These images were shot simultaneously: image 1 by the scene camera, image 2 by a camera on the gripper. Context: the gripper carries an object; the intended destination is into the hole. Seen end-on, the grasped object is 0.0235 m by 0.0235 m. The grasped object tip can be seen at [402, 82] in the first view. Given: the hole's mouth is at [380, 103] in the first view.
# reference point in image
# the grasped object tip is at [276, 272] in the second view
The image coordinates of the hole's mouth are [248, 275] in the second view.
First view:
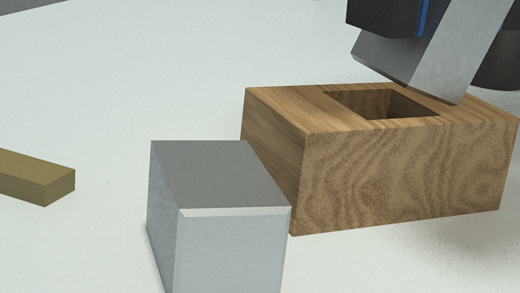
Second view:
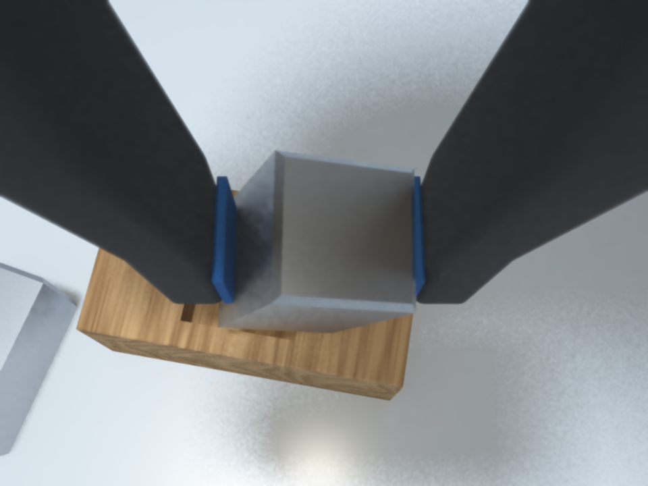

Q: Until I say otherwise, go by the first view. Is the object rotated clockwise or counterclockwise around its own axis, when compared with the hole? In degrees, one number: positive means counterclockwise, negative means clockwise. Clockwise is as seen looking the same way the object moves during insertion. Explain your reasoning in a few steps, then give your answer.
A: Across its tip, its midline runs from [377, 68] to [428, 97]
Matched to the hole, that would run from [381, 70] to [424, 96]
So it's rolled about 10° counterclockwise
So: 10
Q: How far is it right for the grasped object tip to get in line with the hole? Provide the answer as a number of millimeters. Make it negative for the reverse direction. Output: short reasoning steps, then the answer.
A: Tip at [402, 82], hole at [380, 103]
Gap along the axis ≈ 5.7 mm
Pushed straight in, it lands at [398, 102]
Its miss has a component of 18.1 px right
Scale that way ≈ 3.65 px/mm
Offset = 18.1 / 3.65 = 5.0 mm
So: -5.0
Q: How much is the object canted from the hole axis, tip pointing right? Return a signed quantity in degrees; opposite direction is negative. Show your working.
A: Tip at [402, 82]
20 mm back along its center line: [436, 16]
If it were straight, that would be at [414, 11]
The difference has a component of 22.3 px right
At about 3.77 px/mm, that's 22.3 / 3.77 = 5.9 mm
Its back end leans asin(5.9 / 20) = 17° that way, so its tip points left
So: -17
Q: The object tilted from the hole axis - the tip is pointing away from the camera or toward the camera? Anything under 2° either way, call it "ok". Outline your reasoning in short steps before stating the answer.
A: If it were straight, the object would be seen about 75° from end-on
It's seen about 86° from end-on
Its back end leans 86 - 75 = 11° away from the camera, so its tip points toward the camera
So: toward
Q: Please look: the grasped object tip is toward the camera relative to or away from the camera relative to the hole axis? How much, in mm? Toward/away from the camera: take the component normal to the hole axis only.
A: 3.8 mm away
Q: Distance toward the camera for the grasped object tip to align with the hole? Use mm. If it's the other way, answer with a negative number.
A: 3.8
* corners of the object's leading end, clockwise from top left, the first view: [353, 59], [399, 77], [451, 106], [405, 88]
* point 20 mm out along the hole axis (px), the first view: [392, 32]
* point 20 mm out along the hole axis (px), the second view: [238, 246]
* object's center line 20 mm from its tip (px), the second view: [308, 254]
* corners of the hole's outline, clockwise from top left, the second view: [205, 213], [315, 231], [294, 340], [180, 320]
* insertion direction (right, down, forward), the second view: [0.00, 0.30, 0.95]
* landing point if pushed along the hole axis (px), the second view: [278, 279]
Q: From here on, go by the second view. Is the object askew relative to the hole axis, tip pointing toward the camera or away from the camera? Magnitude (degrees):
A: 11° away
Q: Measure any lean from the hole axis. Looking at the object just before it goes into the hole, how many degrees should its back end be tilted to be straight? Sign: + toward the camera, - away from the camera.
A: -11°
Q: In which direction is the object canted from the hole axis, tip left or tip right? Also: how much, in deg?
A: 17° left
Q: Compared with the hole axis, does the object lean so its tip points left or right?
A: left
